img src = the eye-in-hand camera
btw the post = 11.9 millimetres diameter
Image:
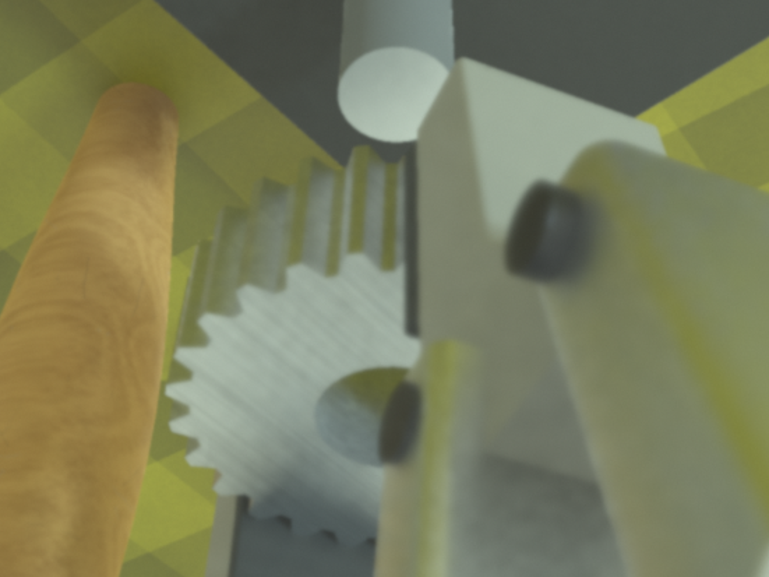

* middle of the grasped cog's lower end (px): (396, 309)
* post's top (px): (396, 96)
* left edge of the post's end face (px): (338, 95)
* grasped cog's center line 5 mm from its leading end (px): (394, 352)
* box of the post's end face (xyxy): [338, 47, 455, 141]
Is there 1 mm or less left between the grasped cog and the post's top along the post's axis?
no
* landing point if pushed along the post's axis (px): (398, 104)
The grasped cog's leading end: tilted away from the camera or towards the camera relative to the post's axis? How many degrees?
away, 1°
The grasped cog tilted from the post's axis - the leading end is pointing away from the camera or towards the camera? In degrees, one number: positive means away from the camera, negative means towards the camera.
1
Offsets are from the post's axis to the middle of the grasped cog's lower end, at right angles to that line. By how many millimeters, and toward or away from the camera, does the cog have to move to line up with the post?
1 mm toward the camera.
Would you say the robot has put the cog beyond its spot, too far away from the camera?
Yes
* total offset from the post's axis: 1 mm
